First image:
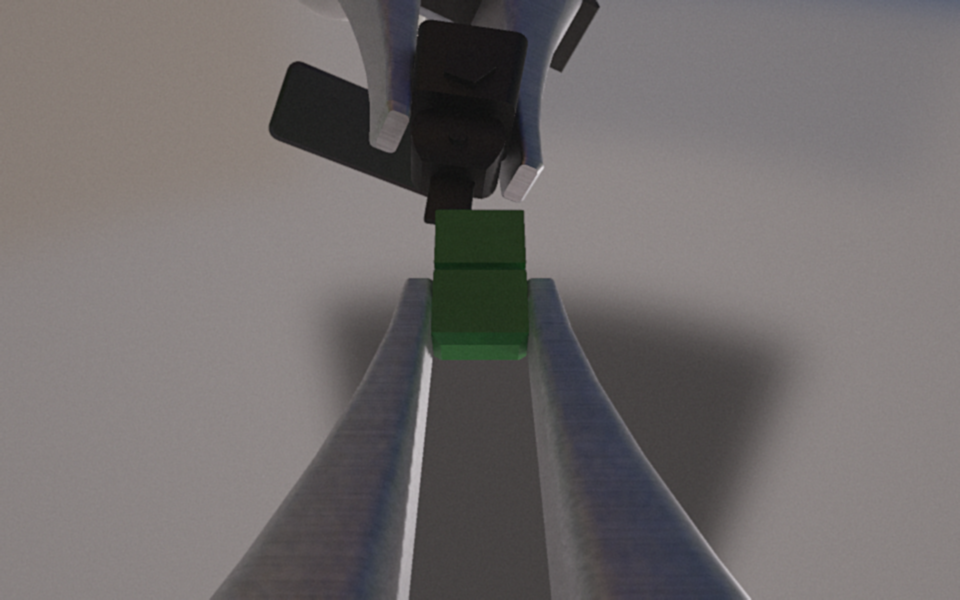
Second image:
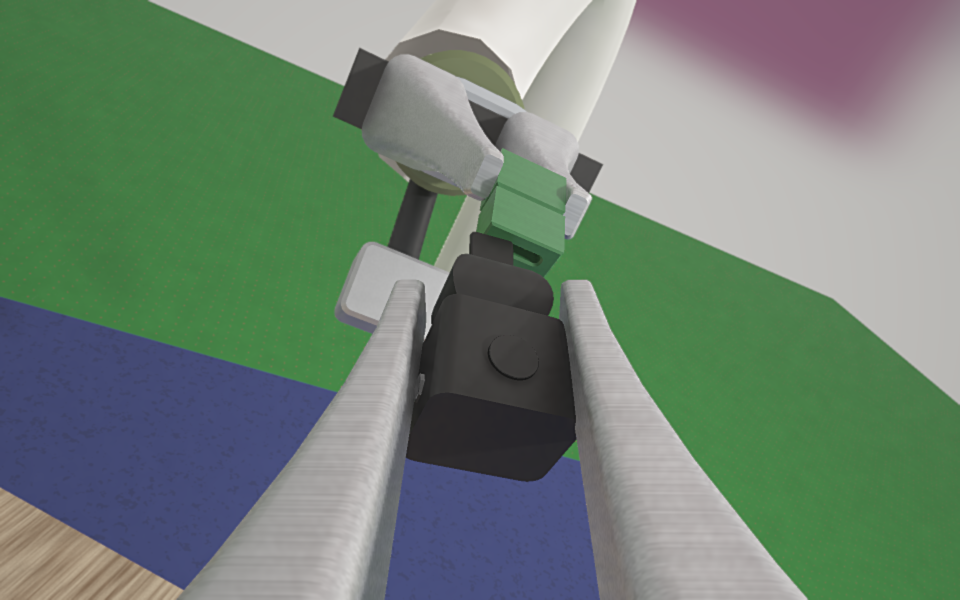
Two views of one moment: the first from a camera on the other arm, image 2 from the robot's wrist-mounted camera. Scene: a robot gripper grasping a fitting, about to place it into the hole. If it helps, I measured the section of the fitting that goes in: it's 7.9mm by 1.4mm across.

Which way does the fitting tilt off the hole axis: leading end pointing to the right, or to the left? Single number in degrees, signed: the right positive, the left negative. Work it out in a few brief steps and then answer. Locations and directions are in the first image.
Leading end at (446, 224)
30 mm back along its center line: (465, 99)
If it were straight, that would be at (450, 96)
The difference has a component of 14.9 px to the right
At about 5.26 px/mm, that's 14.9 / 5.26 = 2.8 mm
Its tail end leans asin(2.8 / 30) = 5° that way, so its leading end points to the left
=> -5
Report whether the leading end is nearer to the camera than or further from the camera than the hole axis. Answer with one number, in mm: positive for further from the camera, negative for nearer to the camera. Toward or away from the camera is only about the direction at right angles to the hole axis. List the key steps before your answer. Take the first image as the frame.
The first image: leading end at (446, 224), hole at (480, 222)
The second image: leading end at (491, 238), hole at (517, 253)
Let g be the gap along the axis, d the offset away from the first image's camera, and s the offset to the right in the first image
s ≈ -5.6 mm
In the first image it looks -0.2 mm out along the axis: 0.8 g - 0.6 d - 0.02 s = -0.2
In the second image it looks -4.8 mm across the axis (right is positive): 0.36 d + 0.93 s = -4.8
Solving: g = 0.5 mm, d = 1.1 mm
=> 1.1
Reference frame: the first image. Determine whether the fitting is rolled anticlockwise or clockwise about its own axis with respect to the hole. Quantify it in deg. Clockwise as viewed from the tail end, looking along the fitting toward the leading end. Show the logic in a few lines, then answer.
Across its leading end, its midline runs from (423, 220) to (469, 227)
Matched to the hole, that would run from (423, 222) to (469, 225)
So it's rolled about 5° anticlockwise
=> Anticlockwise, 5 degrees
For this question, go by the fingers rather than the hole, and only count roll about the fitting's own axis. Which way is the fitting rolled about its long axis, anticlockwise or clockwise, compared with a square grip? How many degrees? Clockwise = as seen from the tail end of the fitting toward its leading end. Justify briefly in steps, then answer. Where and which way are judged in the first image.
Across its leading end, its midline runs from (423, 220) to (469, 227)
Square in the fingers, that would run from (424, 216) to (467, 231)
So it's rolled about 20° clockwise
=> Clockwise, 20 degrees
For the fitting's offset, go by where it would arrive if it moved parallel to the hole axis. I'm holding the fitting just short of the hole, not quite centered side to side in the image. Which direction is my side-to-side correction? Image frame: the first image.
Rightward.
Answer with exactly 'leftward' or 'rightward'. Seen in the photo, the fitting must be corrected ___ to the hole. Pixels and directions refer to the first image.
rightward
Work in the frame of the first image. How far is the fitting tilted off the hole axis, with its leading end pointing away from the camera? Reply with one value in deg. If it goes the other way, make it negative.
-1
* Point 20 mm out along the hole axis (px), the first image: (480, 133)
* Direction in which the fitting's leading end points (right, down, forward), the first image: [-0.09, 0.85, -0.52]
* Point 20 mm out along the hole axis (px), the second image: (509, 338)
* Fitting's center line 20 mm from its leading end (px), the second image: (491, 326)
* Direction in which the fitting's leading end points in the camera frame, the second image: [0.01, -0.74, 0.68]
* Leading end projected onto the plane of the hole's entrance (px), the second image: (491, 237)
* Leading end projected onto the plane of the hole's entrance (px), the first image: (446, 226)
